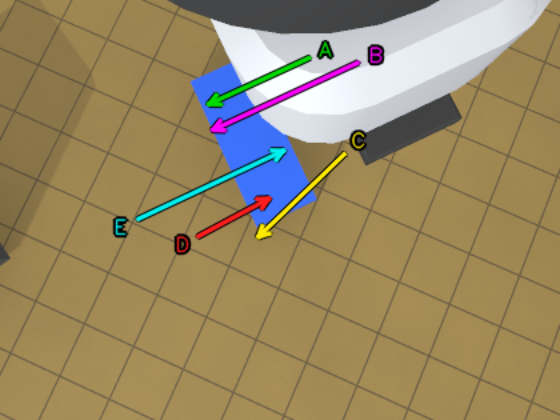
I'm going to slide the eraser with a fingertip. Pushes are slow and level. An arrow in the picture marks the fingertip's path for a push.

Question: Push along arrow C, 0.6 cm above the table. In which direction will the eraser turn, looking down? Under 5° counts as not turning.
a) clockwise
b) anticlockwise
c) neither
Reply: a
